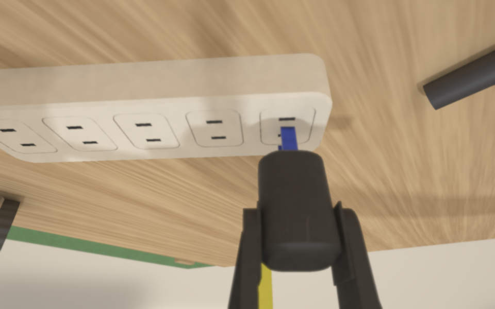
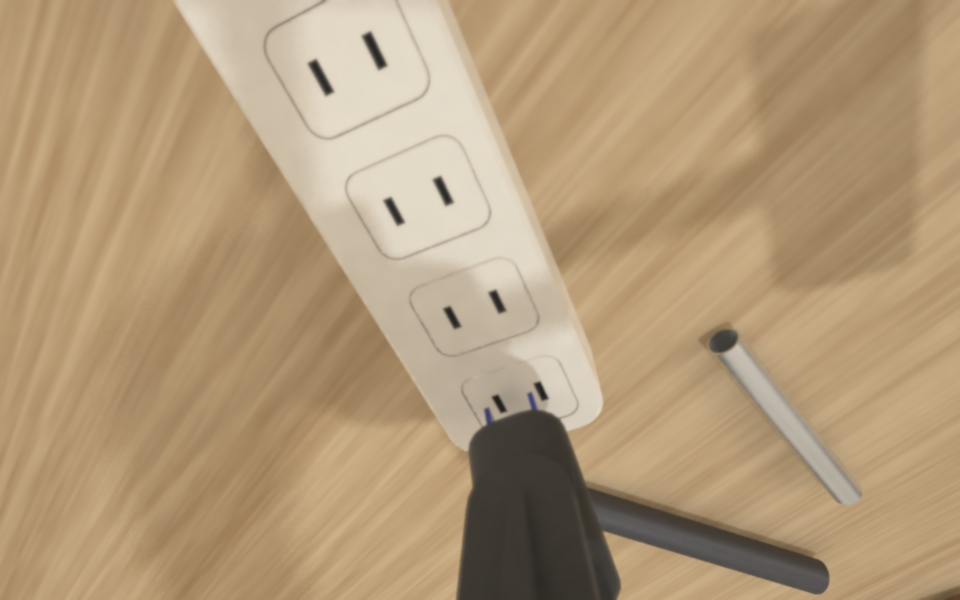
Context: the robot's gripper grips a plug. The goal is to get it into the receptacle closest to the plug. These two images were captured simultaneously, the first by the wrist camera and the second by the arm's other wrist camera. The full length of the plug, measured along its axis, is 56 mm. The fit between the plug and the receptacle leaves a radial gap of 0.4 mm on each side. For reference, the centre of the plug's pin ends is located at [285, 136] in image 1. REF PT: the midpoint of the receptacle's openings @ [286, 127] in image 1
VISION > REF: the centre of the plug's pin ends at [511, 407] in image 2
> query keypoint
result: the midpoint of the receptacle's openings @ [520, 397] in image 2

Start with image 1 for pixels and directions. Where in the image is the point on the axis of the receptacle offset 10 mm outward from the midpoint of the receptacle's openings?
[287, 146]
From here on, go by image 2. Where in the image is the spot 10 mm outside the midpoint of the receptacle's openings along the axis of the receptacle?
[521, 422]
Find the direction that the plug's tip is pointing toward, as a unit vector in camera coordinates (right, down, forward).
[-0.10, -0.47, 0.88]
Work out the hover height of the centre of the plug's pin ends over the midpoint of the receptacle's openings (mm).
3.2 mm
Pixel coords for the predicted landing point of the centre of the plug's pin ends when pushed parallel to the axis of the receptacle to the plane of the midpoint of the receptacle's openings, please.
[511, 399]
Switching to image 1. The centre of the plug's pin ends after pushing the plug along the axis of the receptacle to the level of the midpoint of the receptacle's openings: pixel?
[285, 130]
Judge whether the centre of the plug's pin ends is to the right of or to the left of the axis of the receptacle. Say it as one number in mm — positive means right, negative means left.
-0.5
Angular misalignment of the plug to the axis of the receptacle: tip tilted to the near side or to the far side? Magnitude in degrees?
Far side, 8°
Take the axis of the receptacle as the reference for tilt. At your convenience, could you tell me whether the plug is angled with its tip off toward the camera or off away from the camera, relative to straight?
Away
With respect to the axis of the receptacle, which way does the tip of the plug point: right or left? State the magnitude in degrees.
Left, 1°
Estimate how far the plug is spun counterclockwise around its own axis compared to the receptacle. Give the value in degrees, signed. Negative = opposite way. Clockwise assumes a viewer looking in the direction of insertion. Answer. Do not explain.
-4
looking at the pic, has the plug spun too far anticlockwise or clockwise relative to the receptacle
clockwise
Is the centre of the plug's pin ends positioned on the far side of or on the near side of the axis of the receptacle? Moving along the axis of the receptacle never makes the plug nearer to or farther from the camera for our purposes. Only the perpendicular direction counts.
Far side
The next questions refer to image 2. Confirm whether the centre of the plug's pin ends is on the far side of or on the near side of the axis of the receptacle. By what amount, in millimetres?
Far side, 0.7 mm
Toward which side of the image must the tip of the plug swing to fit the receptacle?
Right
